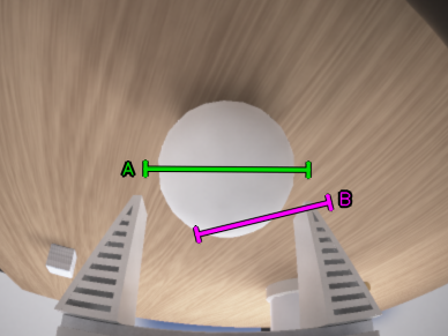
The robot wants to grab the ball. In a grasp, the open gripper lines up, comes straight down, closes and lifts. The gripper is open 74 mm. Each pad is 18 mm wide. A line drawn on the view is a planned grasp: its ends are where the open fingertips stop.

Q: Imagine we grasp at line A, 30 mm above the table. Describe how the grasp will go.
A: It's held firmly, and lifts cleanly.
